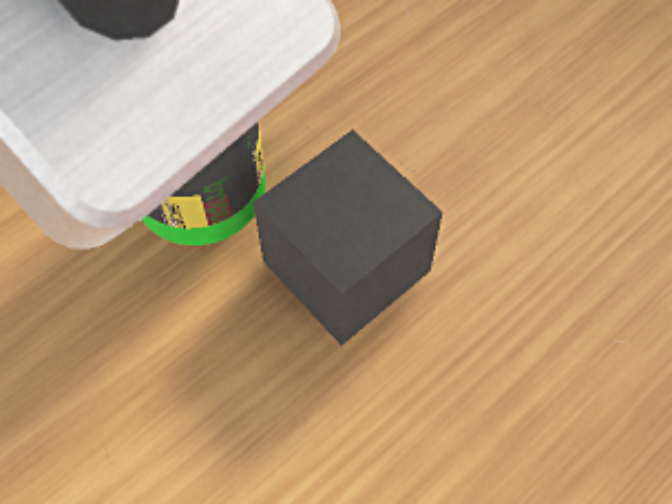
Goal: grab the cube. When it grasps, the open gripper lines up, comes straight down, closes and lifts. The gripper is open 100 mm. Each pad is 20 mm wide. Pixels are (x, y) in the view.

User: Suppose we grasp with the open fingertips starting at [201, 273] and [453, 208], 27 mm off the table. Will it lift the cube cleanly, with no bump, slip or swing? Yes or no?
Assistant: Yes
